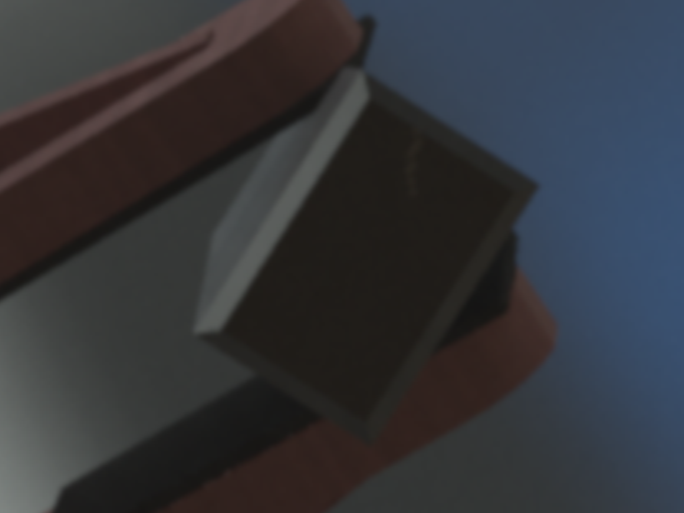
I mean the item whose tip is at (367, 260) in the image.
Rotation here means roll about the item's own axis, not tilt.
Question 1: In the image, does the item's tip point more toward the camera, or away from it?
Toward
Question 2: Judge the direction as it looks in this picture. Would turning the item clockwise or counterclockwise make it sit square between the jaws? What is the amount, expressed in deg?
Clockwise, 23°
